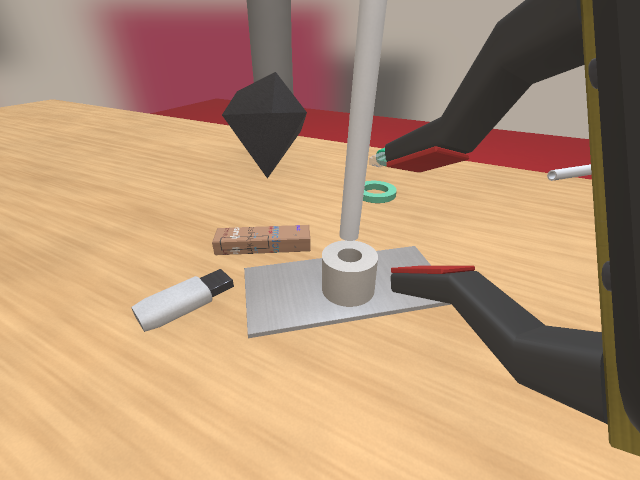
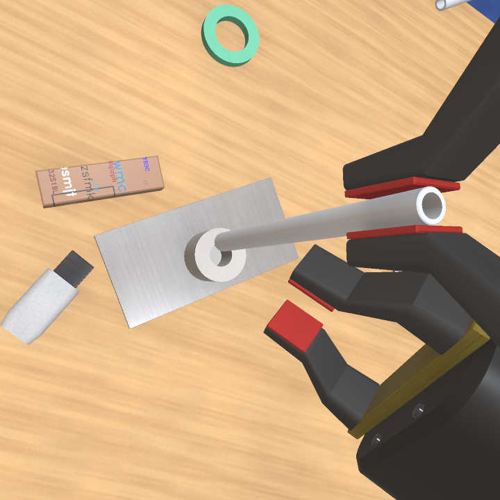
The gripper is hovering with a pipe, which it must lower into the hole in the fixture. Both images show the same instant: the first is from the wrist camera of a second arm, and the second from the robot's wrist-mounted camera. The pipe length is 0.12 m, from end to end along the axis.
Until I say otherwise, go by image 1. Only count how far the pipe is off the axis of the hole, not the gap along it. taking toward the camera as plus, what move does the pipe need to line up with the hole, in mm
+5 mm
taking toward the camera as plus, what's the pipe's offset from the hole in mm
-5 mm
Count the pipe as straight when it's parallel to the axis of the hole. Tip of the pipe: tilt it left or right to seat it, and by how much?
Right by 3°
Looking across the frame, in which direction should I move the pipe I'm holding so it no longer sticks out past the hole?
To the right.
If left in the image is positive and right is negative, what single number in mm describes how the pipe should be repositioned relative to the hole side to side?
-1 mm
